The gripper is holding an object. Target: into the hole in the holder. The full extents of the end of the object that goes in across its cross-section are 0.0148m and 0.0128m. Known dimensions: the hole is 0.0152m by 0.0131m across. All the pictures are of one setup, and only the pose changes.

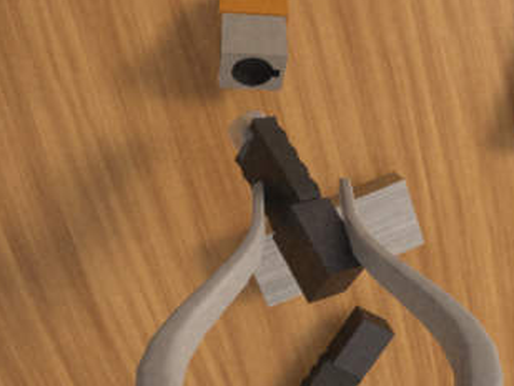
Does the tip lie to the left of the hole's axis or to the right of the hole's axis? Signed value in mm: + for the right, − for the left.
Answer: -2.0

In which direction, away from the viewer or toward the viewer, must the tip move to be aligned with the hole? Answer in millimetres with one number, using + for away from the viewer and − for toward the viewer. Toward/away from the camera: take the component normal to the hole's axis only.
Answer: -5.0

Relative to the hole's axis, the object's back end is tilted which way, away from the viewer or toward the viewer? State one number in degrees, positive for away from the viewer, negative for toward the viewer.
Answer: 1
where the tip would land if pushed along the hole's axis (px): [246, 83]

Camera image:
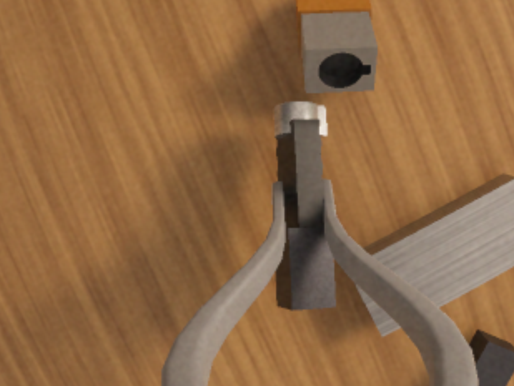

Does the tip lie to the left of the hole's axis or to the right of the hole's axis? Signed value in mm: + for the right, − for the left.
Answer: -14.1

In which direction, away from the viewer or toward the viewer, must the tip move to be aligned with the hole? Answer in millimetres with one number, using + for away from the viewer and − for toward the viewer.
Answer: -6.4

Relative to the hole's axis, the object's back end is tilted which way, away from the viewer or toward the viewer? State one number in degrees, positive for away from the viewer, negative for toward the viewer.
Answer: 35
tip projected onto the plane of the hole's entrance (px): [294, 93]

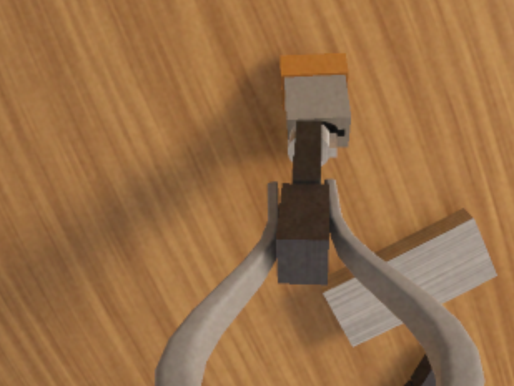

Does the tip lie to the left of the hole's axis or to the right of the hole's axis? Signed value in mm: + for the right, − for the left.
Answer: -3.0

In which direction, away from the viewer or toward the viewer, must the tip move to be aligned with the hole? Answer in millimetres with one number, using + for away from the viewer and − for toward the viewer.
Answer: 3.9

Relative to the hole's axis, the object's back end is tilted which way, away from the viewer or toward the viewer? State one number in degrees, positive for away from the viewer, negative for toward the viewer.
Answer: -22
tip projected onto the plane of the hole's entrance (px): [308, 127]

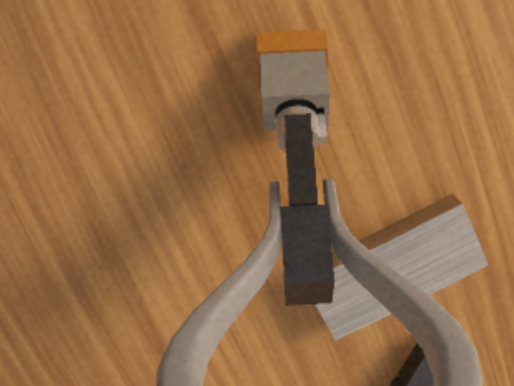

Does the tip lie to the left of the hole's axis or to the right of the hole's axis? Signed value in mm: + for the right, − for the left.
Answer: 0.0

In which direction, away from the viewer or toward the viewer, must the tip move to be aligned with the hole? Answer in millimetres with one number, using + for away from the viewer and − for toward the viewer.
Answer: 0.0

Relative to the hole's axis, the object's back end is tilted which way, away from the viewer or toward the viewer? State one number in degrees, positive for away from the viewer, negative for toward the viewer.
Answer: 0
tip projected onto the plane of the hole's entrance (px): [296, 112]

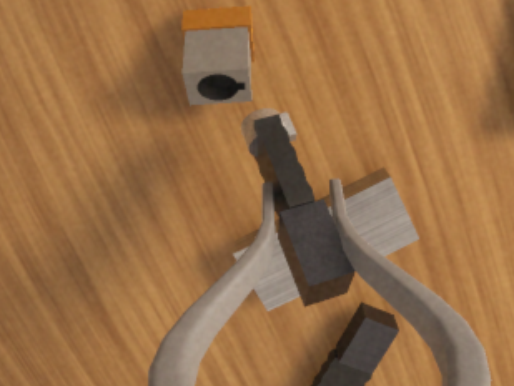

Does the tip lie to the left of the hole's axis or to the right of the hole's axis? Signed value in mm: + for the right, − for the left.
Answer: 12.9

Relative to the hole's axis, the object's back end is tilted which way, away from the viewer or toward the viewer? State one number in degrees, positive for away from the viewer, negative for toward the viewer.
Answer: -1
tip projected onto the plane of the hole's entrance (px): [259, 87]

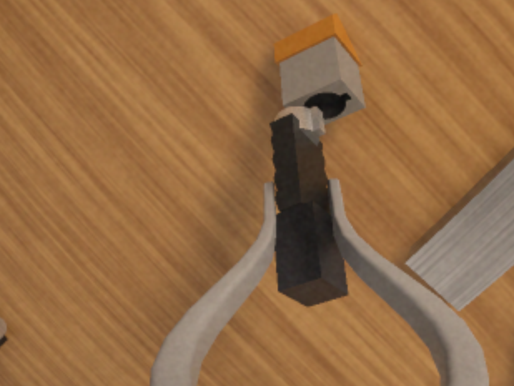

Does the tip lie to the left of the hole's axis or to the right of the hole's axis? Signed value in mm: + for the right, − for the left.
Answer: -9.3

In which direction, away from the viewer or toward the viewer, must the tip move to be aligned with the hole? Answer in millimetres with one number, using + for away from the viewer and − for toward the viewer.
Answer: -0.4

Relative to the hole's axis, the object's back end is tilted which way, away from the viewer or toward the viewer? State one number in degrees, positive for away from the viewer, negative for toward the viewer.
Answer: 0
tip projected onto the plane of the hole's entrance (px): [294, 110]

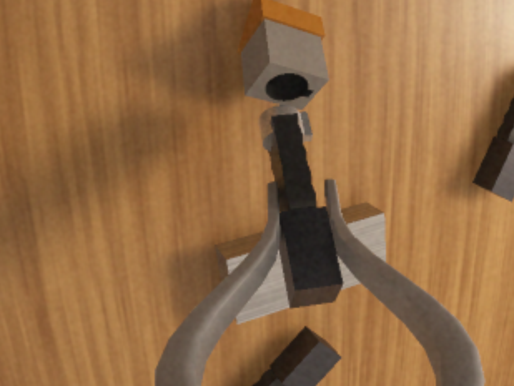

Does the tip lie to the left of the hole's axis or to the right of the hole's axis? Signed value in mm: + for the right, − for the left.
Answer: -3.5

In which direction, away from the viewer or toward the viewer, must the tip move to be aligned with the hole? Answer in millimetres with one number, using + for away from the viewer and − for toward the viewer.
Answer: -5.1

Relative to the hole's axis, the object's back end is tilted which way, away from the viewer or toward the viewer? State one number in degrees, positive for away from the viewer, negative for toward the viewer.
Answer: 3
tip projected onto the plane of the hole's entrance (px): [276, 99]
